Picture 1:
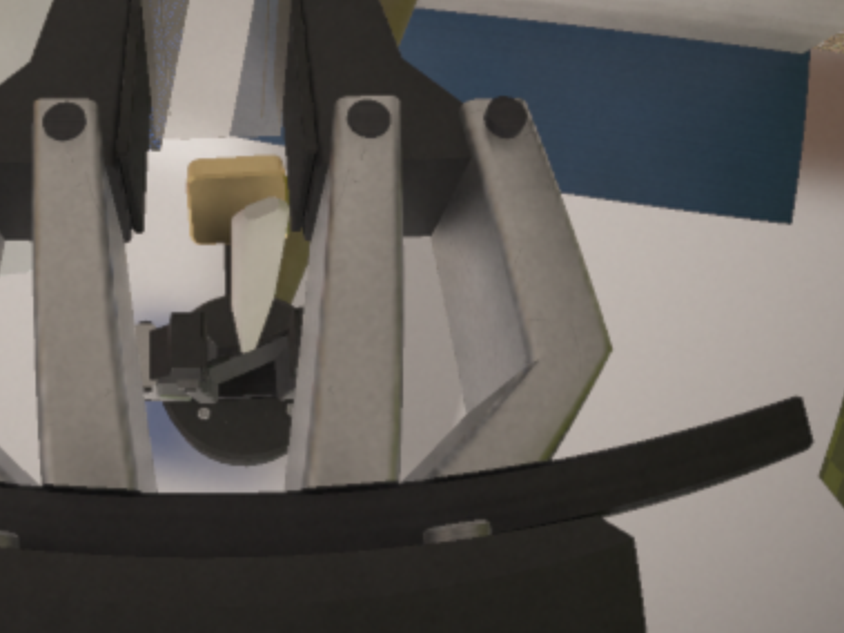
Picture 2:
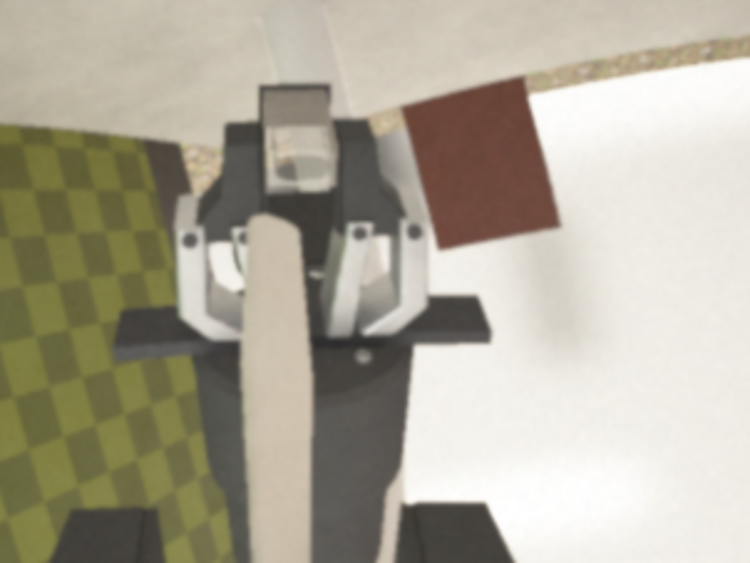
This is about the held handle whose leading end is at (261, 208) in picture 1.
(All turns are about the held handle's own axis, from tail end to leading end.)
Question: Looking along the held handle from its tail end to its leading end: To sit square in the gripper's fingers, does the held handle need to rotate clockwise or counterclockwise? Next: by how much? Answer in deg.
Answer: counterclockwise, 22 degrees
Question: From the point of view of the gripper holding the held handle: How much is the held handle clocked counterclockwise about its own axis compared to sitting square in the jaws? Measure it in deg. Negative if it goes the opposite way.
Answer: -22
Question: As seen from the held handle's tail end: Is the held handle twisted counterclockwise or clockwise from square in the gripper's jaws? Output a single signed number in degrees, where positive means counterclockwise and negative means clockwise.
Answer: -22
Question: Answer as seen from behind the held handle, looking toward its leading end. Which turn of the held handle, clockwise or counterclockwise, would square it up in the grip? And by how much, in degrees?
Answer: counterclockwise, 22 degrees
